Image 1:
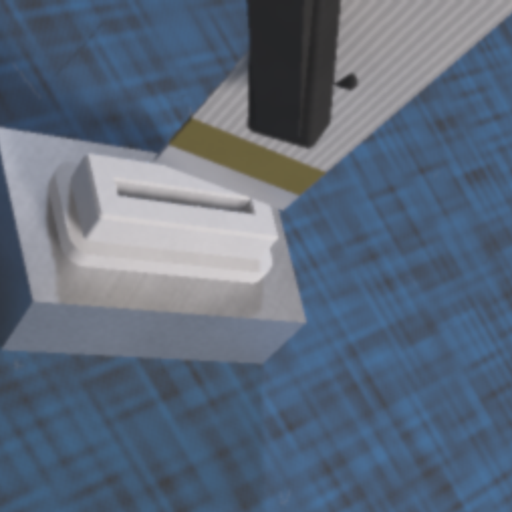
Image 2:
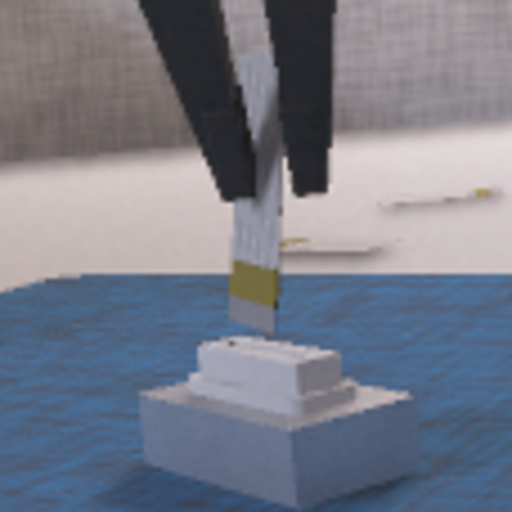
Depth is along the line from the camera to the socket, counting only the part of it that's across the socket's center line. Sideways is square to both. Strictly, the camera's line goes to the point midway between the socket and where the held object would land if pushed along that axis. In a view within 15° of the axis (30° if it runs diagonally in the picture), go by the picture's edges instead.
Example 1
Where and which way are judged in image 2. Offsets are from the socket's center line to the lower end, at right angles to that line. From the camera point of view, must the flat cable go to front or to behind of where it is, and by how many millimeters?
To front, 2.7 mm

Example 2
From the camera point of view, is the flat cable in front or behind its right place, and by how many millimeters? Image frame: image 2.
Behind, 2.7 mm

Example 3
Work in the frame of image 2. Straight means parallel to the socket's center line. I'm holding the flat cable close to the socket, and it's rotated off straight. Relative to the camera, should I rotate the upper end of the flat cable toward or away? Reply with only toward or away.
toward

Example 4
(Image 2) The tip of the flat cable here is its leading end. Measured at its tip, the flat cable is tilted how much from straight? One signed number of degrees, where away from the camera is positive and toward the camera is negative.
-3°

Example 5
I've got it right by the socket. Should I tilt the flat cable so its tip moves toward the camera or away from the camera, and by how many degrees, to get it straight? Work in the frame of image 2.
Tip away from the camera, 3°

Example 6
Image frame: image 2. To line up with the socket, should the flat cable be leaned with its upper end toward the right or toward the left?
Its upper end should be leaned toward the left.

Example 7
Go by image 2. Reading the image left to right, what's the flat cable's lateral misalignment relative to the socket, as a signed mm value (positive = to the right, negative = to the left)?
-1.8 mm
